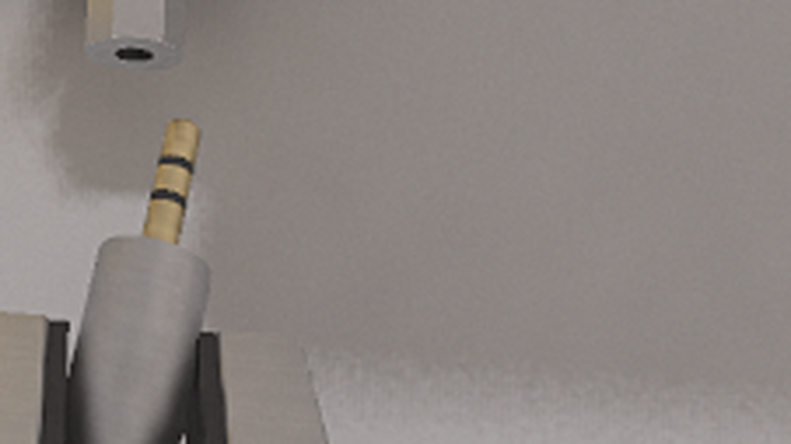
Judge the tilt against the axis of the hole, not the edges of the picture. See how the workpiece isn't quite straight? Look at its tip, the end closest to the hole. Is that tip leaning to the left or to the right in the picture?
Right

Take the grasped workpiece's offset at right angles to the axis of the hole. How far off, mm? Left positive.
-5.2 mm

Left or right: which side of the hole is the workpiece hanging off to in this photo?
right

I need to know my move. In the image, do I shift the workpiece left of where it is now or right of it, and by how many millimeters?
Left of it, 5.2 mm

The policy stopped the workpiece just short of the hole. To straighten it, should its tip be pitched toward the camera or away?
Its tip should be pitched toward the camera.
